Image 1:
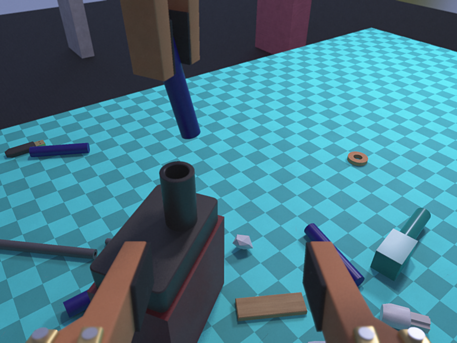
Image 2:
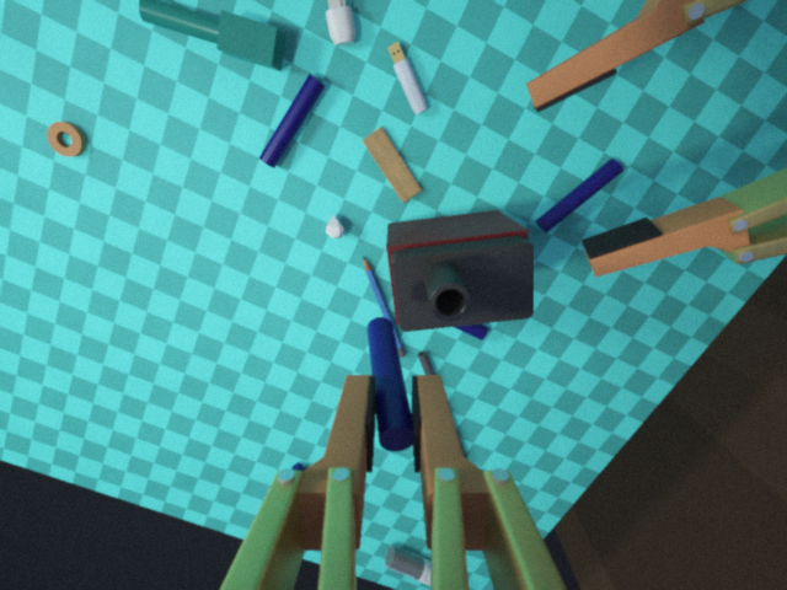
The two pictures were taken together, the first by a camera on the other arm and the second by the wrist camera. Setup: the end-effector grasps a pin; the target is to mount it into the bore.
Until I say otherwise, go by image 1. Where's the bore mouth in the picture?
(176, 171)

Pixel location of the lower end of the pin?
(190, 133)

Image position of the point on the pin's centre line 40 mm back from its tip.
(174, 81)

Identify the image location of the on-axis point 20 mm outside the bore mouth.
(174, 143)

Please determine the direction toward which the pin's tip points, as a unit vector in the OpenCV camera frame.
[0.19, 0.77, 0.61]

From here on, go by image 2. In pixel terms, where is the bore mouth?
(450, 303)

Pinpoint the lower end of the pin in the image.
(379, 328)

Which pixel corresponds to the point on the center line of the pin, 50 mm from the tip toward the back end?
(390, 395)

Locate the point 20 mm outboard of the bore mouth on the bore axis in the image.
(456, 318)

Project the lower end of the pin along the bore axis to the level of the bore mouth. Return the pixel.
(380, 325)

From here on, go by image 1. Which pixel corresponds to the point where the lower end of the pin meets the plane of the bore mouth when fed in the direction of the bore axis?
(191, 137)

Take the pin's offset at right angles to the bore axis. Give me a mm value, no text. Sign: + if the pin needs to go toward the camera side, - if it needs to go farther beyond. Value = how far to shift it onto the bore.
38

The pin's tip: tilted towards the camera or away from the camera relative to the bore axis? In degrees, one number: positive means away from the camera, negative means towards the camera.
0

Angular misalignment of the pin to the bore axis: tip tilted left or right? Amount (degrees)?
Right, 12°

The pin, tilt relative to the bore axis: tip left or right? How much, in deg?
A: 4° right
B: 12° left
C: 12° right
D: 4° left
C

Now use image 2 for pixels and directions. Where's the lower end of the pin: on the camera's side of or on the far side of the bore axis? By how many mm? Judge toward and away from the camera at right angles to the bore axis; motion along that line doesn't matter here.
Far side, 8 mm

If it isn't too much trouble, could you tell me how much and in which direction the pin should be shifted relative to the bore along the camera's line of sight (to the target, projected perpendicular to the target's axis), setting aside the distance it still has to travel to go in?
8 mm toward the camera
